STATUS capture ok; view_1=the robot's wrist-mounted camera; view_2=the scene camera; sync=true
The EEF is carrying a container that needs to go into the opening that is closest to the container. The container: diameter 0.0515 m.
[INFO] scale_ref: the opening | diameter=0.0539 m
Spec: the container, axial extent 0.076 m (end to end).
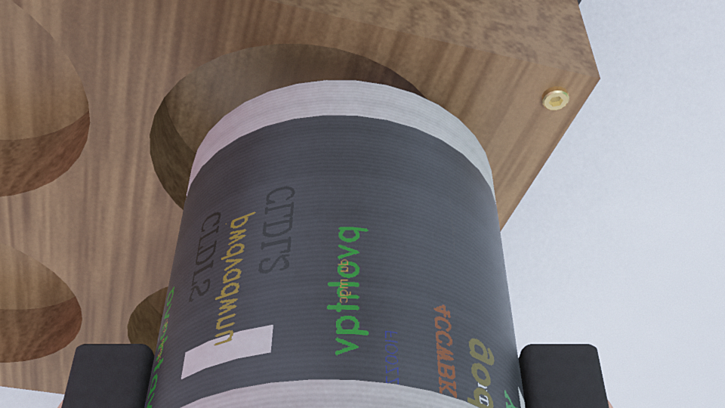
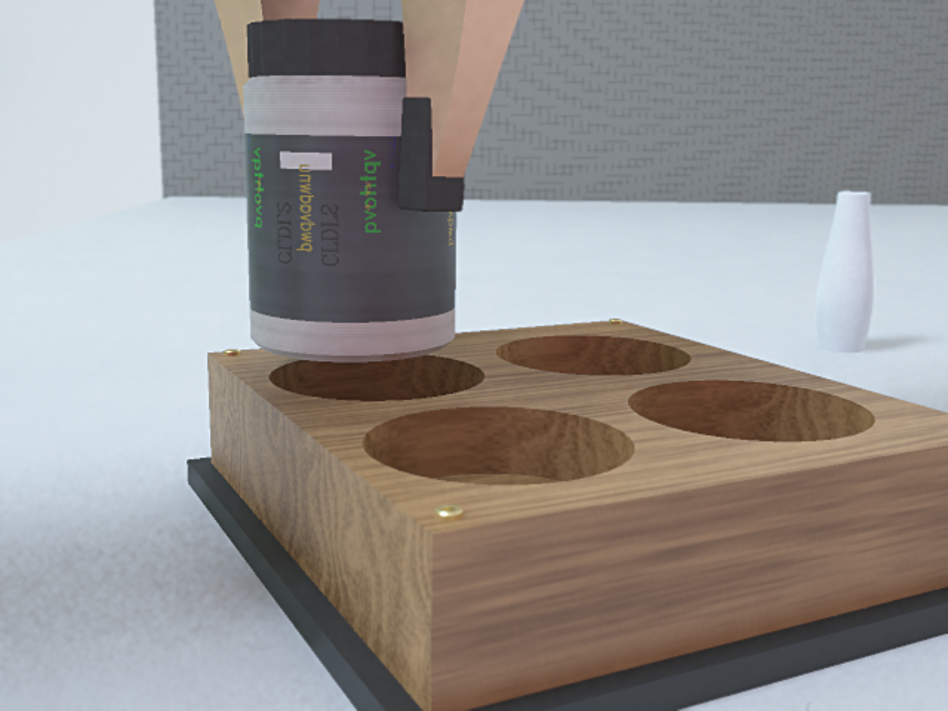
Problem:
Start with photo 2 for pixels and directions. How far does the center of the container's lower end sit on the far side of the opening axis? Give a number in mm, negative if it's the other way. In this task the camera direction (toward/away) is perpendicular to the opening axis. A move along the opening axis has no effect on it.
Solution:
+5.2

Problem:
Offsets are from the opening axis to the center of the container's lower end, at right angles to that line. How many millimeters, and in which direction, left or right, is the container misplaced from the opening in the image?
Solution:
6.0 mm, left

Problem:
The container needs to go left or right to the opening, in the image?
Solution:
Right

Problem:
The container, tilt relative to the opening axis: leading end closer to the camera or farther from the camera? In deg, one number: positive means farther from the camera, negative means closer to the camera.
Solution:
0

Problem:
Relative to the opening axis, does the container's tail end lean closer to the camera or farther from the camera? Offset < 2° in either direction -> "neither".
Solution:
neither
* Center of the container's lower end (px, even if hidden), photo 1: [342, 187]
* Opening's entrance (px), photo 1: [300, 163]
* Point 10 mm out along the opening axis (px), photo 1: [297, 205]
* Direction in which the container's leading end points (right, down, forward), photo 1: [0.00, -0.75, 0.66]
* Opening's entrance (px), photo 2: [377, 374]
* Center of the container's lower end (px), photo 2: [353, 341]
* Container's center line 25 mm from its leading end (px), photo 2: [353, 243]
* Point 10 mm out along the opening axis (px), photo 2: [377, 335]
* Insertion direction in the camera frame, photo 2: [-0.01, 0.98, 0.21]
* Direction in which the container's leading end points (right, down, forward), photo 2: [-0.02, 0.98, 0.21]
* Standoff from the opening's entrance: 7.3 mm
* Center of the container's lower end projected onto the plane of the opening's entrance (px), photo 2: [354, 370]
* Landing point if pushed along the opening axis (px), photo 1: [343, 157]

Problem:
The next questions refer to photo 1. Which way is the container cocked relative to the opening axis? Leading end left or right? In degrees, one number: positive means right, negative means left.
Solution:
0

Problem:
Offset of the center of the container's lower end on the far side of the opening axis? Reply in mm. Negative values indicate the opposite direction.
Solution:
-2.2
